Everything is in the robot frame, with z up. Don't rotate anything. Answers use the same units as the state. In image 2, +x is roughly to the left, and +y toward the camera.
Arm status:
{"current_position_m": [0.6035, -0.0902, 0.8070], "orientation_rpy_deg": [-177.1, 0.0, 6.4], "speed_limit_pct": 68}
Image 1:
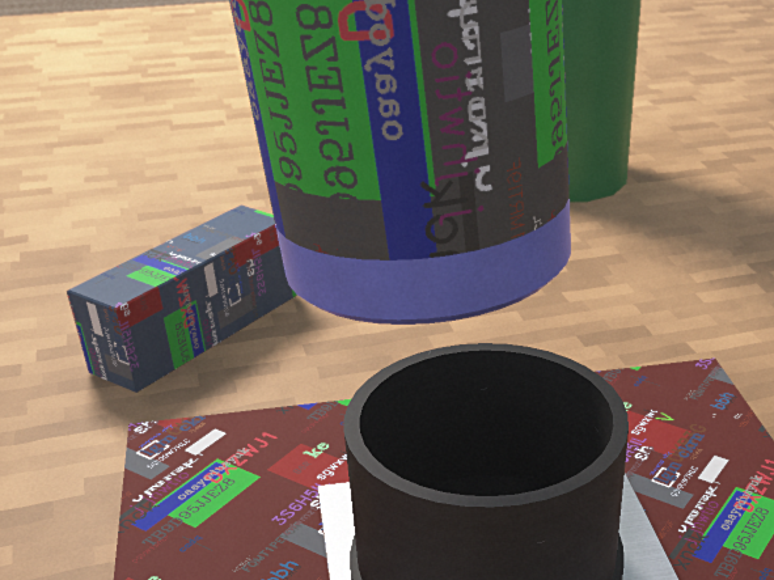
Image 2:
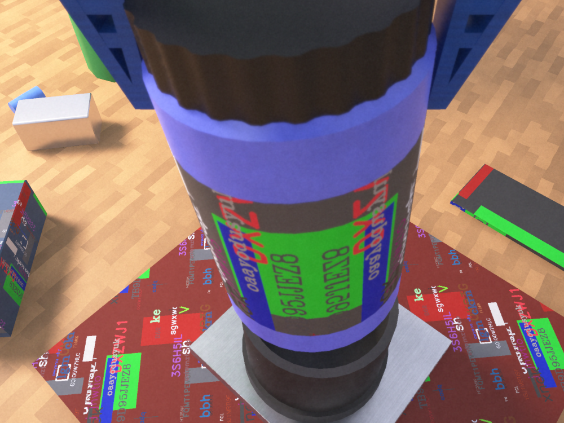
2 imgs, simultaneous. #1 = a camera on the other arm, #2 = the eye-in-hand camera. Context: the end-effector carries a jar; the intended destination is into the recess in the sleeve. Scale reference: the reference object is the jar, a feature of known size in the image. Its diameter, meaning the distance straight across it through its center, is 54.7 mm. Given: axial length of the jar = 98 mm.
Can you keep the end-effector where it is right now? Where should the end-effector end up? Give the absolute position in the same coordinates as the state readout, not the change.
[0.6035, -0.0902, 0.8070]
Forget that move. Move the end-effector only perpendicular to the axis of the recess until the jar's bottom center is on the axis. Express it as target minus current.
[-0.0029, -0.0126, 0.0000]
